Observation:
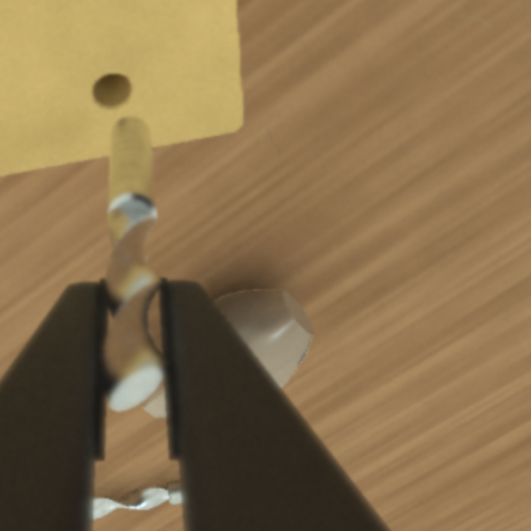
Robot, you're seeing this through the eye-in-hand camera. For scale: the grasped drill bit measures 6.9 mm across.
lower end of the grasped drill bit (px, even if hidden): (130, 134)
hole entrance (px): (112, 91)
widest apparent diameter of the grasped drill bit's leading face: 32 px
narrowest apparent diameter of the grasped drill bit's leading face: 30 px
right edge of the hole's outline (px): (131, 86)
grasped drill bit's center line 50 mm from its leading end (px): (133, 280)
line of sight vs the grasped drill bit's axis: 20.9°
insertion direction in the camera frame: [-0.14, -0.59, 0.79]
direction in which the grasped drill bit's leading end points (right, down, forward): [0.00, -0.37, 0.93]
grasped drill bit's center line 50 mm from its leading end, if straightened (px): (189, 360)
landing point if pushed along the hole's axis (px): (120, 93)
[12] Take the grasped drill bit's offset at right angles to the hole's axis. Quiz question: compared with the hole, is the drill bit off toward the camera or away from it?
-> Away from it
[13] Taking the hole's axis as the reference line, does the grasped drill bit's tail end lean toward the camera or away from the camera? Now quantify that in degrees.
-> toward, 16.7°
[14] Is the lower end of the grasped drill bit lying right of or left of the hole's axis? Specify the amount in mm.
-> right, 1.2 mm
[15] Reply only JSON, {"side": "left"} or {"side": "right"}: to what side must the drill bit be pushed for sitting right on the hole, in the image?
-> {"side": "left"}
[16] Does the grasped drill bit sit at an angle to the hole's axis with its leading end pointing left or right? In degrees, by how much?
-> right, 4.9°
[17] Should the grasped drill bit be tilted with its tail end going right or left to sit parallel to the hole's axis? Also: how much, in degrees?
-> right, 4.9°
